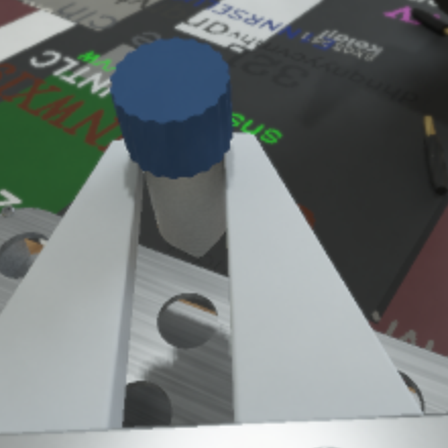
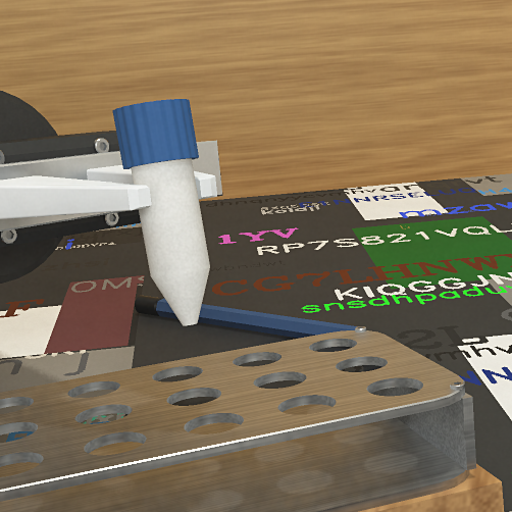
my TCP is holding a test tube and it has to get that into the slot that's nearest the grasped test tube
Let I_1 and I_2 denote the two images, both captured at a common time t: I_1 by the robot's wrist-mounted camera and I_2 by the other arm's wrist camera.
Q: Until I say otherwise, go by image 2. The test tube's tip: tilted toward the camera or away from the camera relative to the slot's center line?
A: toward

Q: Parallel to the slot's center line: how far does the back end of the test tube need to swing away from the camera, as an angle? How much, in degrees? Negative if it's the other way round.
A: -7

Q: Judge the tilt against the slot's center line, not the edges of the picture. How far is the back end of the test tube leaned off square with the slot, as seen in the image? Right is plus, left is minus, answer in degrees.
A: -2°

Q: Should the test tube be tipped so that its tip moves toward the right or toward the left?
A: Its tip should move toward the left.

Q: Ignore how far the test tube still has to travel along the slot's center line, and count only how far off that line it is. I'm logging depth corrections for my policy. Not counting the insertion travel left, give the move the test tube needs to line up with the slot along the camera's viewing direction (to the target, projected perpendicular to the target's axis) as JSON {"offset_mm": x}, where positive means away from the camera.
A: {"offset_mm": 3.6}

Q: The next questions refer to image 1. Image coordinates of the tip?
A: (198, 249)

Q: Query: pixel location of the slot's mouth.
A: (187, 319)

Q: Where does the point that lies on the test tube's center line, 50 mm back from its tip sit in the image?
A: (173, 100)

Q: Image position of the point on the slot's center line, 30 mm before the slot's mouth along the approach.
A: (179, 252)

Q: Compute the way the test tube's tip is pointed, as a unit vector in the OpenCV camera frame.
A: [0.05, 0.63, 0.77]

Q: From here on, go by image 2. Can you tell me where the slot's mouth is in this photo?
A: (213, 423)

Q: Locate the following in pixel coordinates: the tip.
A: (189, 324)

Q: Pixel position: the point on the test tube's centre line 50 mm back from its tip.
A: (154, 127)

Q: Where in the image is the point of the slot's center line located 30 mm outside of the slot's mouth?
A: (199, 315)

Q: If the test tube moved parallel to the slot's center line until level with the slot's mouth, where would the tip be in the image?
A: (204, 429)

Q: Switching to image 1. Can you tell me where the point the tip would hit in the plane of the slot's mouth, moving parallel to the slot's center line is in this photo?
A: (203, 314)

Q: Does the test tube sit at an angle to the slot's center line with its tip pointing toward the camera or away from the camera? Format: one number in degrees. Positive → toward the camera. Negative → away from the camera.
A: -6

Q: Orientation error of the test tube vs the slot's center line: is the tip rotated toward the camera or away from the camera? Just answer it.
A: away
